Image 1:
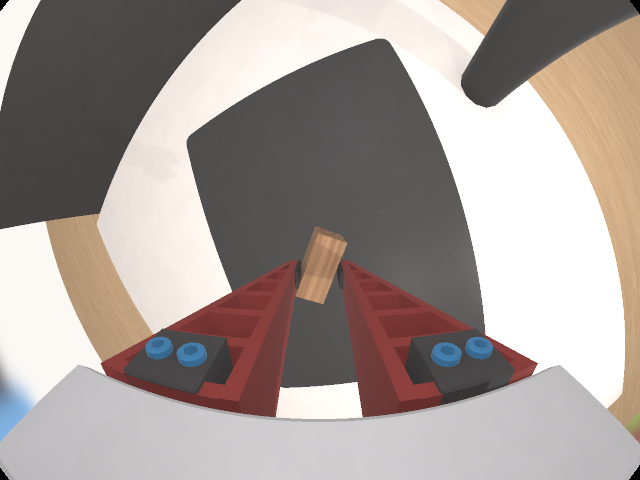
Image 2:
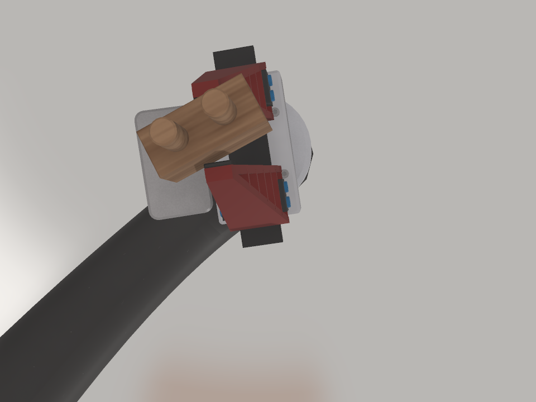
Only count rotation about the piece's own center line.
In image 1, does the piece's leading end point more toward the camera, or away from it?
Away
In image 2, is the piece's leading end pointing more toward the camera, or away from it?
Toward
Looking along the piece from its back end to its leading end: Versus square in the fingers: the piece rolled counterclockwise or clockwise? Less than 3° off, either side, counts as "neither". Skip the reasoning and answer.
Clockwise
